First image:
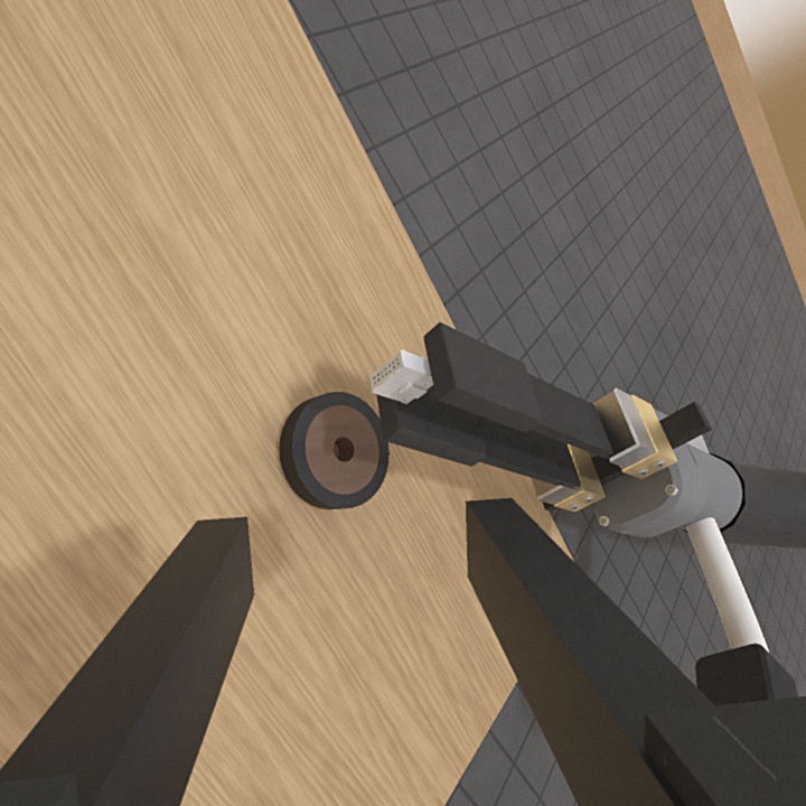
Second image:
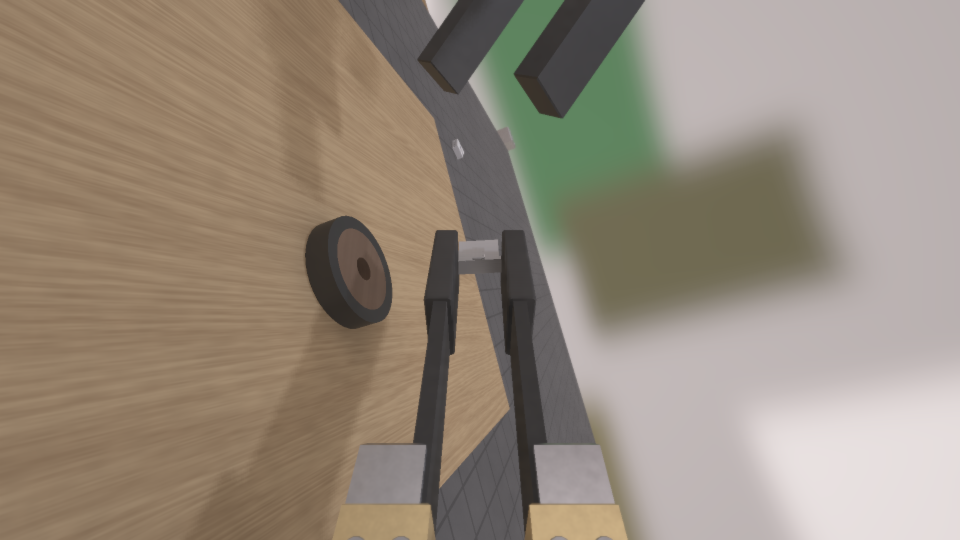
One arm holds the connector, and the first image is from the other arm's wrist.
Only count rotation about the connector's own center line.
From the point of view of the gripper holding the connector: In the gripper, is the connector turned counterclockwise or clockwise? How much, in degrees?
Counterclockwise, 3°
